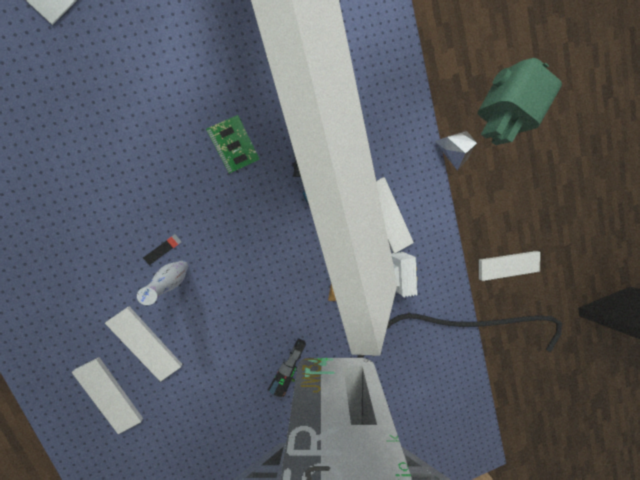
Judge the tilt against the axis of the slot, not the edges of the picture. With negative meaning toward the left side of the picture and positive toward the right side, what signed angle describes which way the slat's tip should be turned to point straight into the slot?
-13°
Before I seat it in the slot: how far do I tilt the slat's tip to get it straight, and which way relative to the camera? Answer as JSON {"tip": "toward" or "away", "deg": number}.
{"tip": "toward", "deg": 14}
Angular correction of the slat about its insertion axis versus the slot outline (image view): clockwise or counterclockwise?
counterclockwise
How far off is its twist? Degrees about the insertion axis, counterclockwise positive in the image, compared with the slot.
-22
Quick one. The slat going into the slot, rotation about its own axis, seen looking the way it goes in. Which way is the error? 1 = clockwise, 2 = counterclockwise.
1
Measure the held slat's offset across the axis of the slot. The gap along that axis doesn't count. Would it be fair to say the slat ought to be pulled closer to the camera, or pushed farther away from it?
pushed
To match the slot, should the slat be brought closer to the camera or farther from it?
Farther
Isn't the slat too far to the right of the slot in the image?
Yes
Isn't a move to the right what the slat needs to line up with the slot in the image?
No
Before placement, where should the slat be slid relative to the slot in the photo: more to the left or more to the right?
It should be slid more to the left.
